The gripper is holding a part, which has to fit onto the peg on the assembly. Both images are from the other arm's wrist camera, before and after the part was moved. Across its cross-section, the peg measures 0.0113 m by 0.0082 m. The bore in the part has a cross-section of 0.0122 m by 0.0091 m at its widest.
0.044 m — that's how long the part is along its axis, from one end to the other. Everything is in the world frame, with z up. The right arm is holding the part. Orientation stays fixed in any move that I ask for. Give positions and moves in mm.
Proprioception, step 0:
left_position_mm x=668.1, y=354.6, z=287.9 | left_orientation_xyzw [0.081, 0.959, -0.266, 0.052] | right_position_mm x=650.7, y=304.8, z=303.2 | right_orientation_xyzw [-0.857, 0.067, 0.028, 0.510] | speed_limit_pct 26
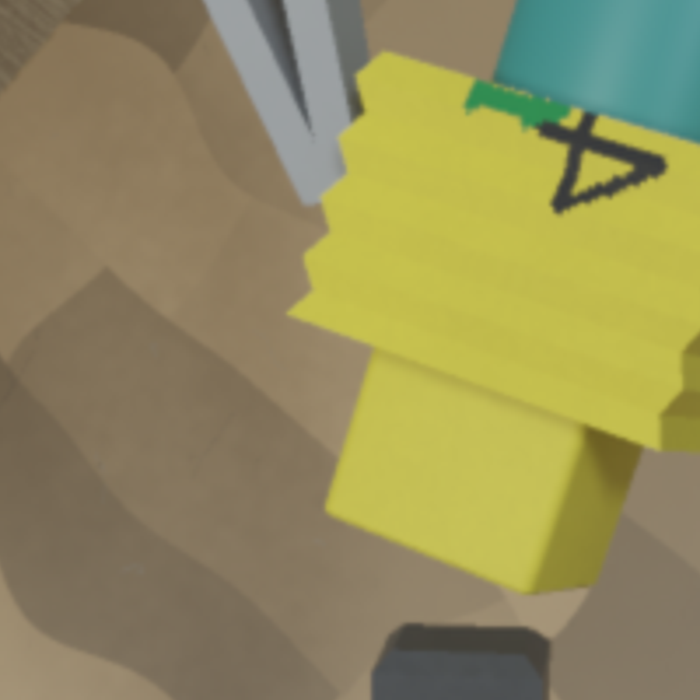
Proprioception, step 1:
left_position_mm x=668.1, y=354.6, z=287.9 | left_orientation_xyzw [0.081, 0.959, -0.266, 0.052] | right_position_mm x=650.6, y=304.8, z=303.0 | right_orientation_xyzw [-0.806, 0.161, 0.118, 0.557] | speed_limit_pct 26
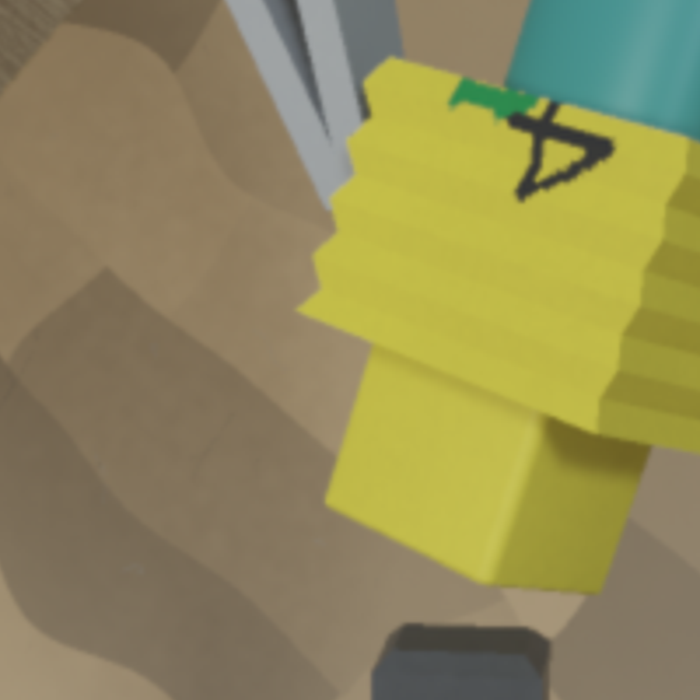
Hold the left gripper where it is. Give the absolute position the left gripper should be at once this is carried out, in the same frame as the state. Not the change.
x=668.1, y=354.6, z=287.9
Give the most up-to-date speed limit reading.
26%
